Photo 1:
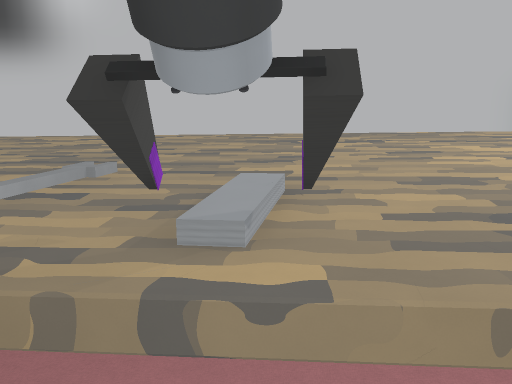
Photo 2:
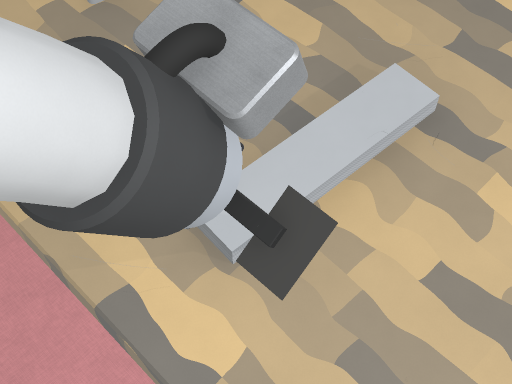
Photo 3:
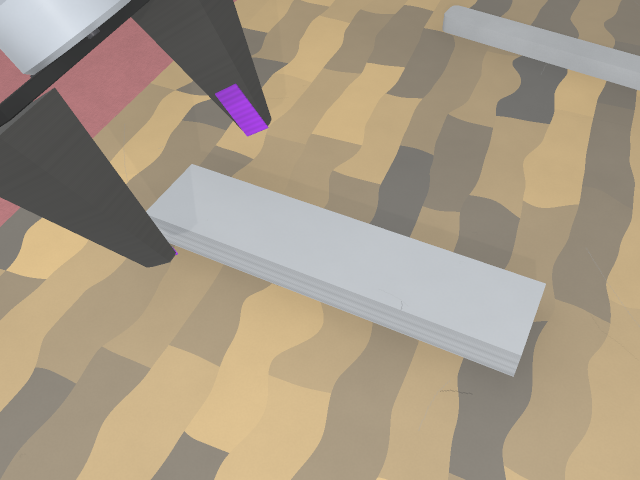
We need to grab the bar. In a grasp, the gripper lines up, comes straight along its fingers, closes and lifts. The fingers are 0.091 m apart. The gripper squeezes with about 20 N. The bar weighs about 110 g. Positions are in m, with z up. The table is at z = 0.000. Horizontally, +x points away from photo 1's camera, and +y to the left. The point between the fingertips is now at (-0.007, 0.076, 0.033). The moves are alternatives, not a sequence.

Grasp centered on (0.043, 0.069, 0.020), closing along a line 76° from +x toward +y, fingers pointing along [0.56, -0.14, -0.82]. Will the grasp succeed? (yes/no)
no

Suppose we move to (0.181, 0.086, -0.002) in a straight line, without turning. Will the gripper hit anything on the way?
Yes.

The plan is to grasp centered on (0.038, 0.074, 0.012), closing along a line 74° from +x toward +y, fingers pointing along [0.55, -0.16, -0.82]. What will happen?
It's held firmly, and lifts cleanly.

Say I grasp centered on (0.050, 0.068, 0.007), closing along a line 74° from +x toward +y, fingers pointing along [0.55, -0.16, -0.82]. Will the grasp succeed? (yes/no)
yes

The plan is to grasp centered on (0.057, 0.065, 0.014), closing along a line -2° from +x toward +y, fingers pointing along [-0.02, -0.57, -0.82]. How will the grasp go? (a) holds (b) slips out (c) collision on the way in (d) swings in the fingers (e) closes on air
c
